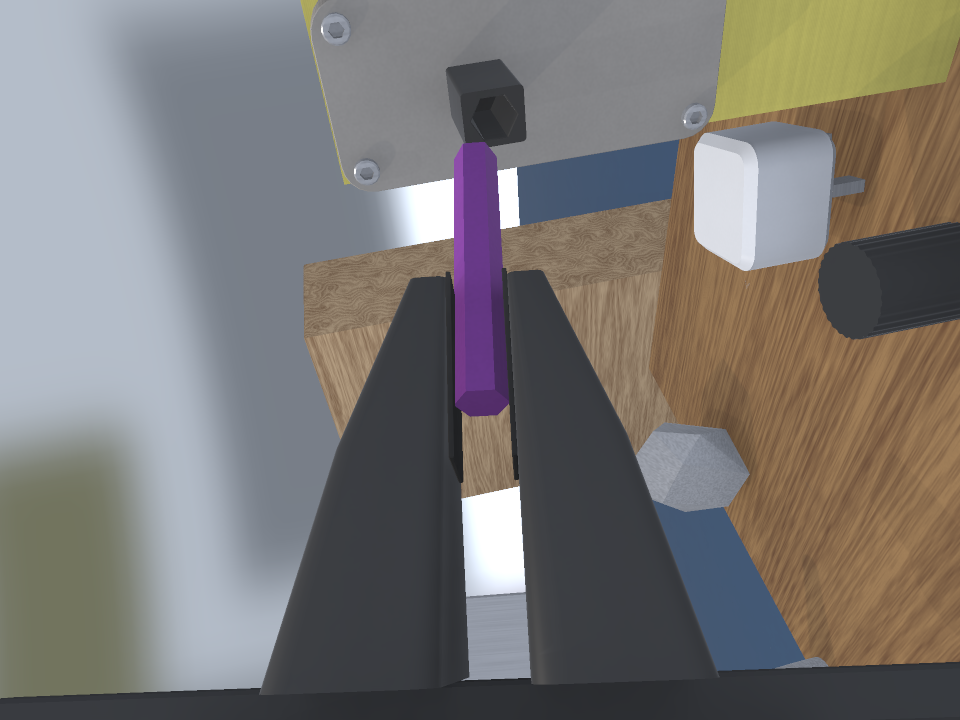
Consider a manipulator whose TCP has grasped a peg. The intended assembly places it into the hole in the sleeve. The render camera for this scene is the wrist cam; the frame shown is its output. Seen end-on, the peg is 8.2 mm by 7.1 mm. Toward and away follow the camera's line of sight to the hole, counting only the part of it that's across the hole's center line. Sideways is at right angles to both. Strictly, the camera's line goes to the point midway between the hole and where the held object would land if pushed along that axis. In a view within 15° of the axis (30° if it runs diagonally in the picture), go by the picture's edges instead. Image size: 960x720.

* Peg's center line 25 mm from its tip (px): (477, 253)
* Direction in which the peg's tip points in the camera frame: [-0.02, -0.82, 0.57]

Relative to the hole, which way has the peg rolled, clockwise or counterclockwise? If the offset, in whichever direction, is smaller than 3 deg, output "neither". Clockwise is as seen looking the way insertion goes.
neither
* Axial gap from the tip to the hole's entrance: 10 mm

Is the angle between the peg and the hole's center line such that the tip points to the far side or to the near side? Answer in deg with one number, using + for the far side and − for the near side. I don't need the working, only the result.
-12

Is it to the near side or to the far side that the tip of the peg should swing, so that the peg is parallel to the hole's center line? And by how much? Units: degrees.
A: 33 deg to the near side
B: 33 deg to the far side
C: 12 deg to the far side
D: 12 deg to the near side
C

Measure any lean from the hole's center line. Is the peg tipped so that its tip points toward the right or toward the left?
Its tip points toward the right.

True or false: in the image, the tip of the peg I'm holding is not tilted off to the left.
True
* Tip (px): (475, 158)
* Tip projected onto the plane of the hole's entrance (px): (466, 140)
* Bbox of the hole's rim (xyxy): [472, 95, 516, 139]

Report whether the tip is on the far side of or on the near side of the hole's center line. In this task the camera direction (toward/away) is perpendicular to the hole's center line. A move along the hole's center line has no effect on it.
Far side

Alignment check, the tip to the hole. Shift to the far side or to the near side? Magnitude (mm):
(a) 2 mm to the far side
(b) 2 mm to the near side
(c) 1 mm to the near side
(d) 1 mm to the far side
c
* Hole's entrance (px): (494, 118)
